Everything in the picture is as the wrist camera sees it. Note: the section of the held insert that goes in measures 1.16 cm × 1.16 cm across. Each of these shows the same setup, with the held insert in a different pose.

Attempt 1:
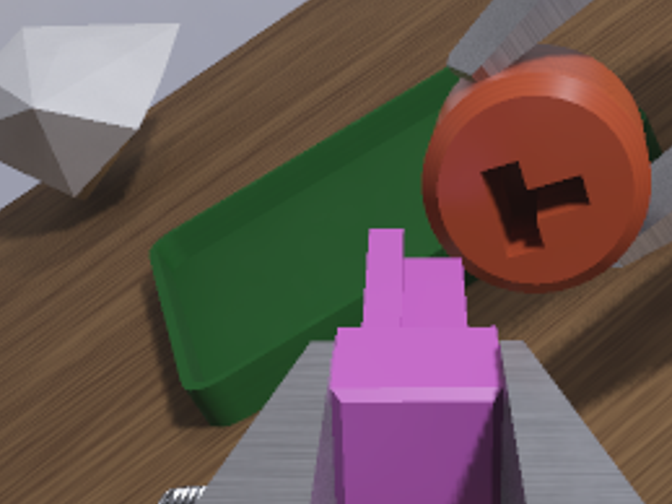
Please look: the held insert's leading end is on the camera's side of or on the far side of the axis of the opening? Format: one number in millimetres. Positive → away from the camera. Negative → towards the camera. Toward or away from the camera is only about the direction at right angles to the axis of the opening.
7.7
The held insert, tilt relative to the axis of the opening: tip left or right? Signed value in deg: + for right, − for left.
-6
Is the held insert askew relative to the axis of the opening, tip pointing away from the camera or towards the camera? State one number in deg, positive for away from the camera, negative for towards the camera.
-1
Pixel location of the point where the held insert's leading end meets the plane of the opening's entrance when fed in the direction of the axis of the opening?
(425, 238)

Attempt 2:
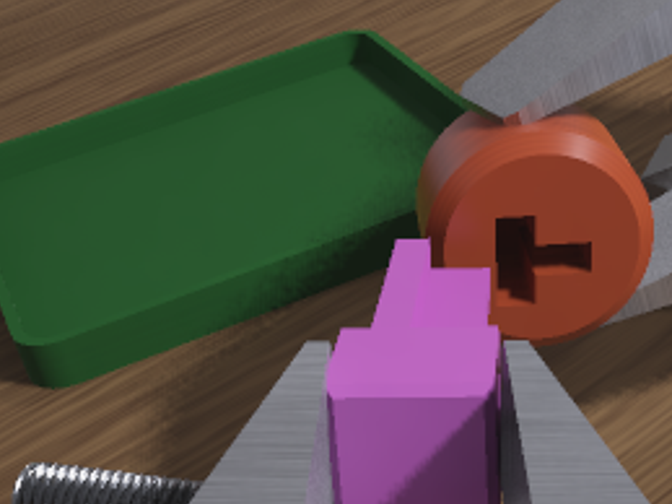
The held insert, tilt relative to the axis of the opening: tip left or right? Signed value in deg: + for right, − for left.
8
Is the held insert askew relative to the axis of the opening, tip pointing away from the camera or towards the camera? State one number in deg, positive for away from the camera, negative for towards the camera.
4
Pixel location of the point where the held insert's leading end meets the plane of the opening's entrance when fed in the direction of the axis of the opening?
(441, 265)

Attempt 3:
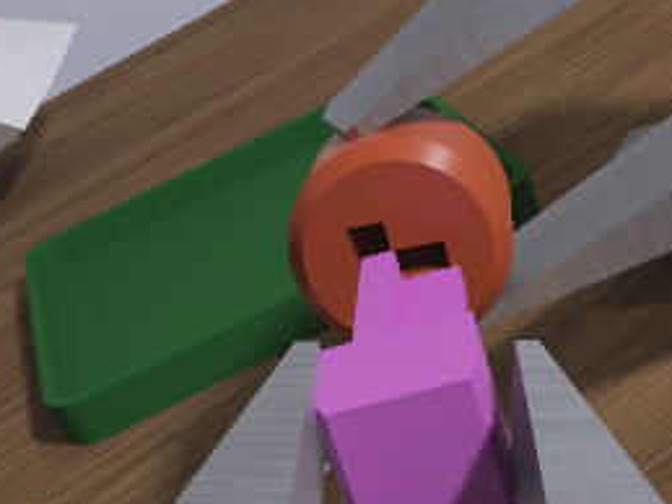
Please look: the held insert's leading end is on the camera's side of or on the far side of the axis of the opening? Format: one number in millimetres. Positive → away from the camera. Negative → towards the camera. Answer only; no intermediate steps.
-0.9
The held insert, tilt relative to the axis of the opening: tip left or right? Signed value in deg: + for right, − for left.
-3
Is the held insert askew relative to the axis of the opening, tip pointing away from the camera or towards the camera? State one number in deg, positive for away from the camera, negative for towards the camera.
1
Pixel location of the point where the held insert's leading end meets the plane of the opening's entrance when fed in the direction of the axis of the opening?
(422, 261)

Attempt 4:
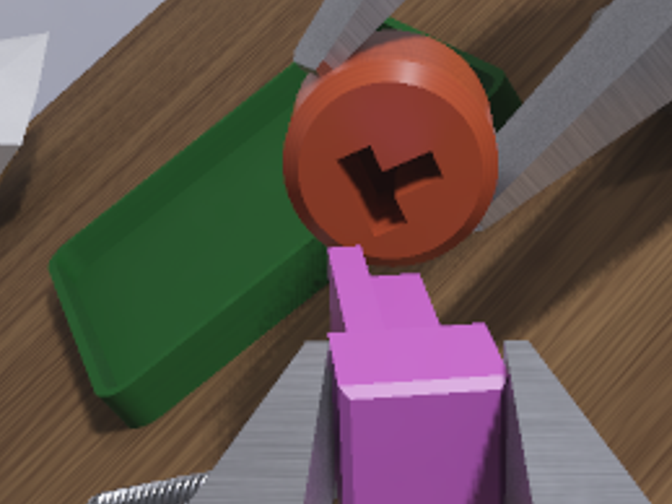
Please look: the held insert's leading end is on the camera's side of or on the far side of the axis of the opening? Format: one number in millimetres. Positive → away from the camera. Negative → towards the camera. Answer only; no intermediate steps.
6.2
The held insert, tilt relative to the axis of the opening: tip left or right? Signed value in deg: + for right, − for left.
-7
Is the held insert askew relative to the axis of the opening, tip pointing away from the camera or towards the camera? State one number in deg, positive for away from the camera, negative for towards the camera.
4
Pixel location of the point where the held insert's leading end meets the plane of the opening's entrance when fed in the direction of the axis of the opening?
(378, 222)

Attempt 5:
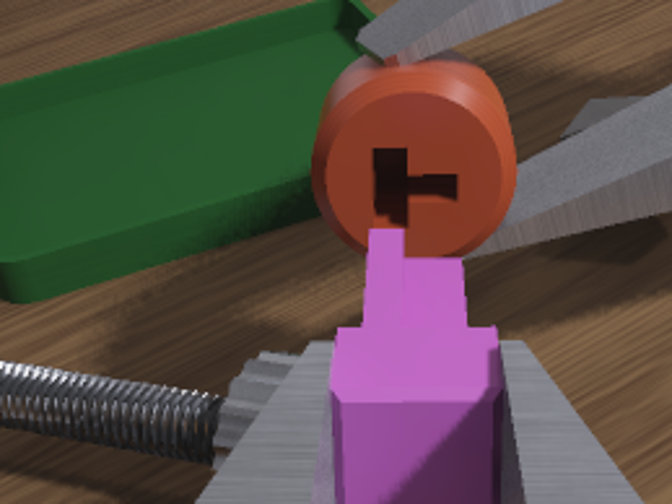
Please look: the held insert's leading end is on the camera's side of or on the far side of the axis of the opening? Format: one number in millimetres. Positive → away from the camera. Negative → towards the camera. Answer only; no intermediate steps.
0.0
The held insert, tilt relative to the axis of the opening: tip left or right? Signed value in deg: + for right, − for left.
0
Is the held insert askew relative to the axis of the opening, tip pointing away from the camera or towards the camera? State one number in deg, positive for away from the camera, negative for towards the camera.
0
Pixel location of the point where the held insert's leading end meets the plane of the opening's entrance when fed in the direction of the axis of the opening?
(415, 188)

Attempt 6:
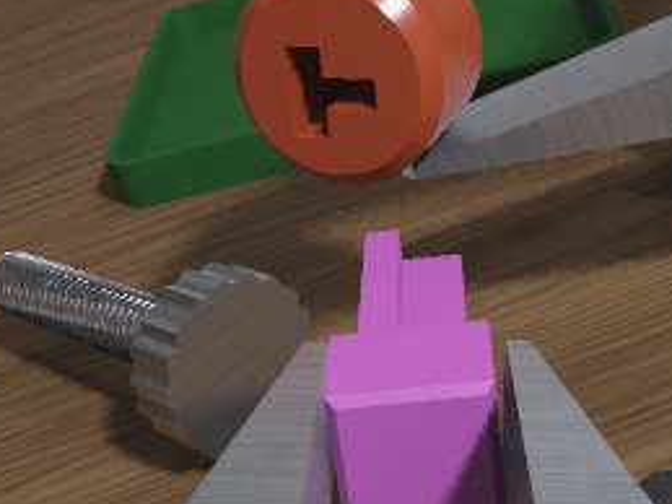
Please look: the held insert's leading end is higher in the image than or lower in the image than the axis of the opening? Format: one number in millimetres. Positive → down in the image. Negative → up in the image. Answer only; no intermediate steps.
16.5
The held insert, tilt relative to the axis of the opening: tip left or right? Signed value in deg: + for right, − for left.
-20
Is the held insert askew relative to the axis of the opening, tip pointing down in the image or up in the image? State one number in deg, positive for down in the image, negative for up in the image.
3
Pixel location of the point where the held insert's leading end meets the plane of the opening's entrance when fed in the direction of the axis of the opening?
(452, 225)
